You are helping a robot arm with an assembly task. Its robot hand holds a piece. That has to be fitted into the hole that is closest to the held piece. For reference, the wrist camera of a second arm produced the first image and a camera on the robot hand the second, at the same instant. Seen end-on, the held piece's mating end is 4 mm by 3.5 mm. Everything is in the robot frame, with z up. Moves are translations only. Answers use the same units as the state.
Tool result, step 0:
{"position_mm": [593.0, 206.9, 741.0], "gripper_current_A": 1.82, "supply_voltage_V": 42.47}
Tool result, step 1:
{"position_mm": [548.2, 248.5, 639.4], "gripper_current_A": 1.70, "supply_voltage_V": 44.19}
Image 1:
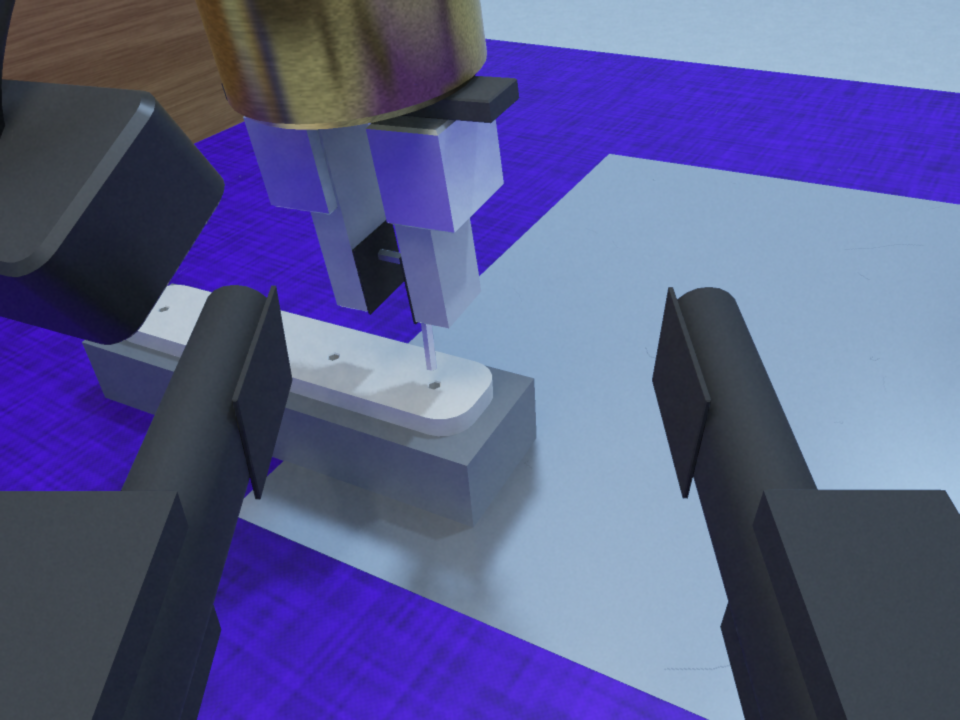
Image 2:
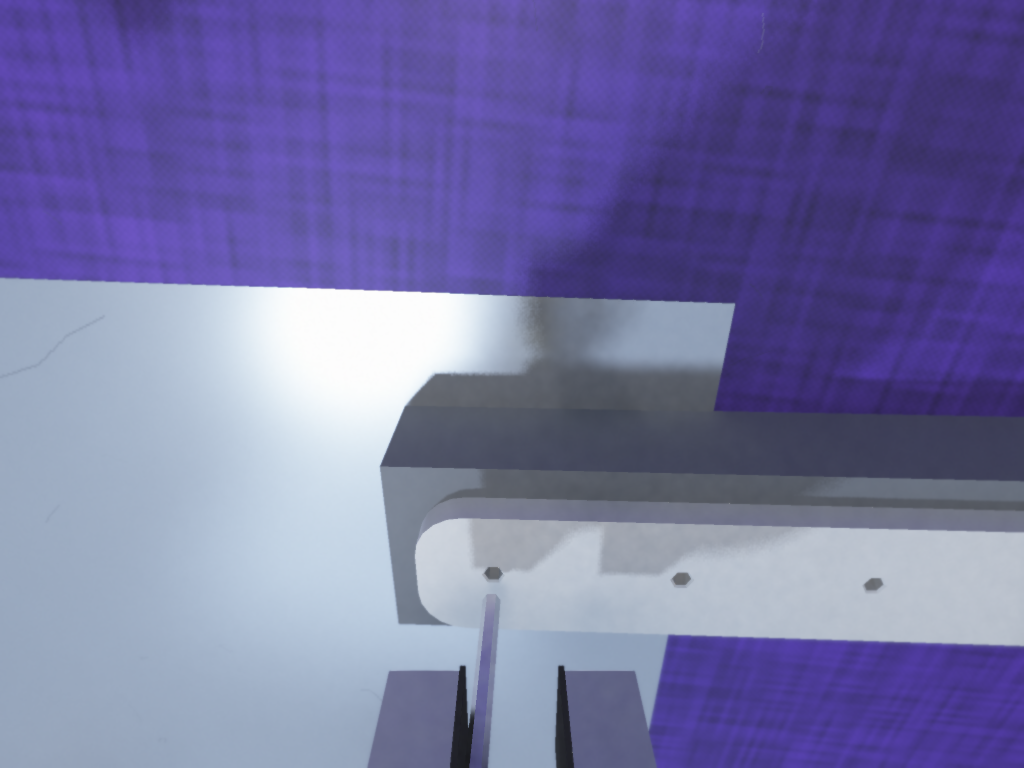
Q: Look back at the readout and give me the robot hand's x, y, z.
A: [548.2, 248.5, 639.4]

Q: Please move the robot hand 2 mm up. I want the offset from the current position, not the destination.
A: [0.0, 0.0, 2.0]

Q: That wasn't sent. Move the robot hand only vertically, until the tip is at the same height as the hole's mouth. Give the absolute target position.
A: [548.2, 248.5, 632.1]

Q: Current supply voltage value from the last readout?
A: 44.19 V

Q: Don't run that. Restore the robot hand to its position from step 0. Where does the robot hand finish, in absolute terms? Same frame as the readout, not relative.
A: [593.0, 206.9, 741.0]
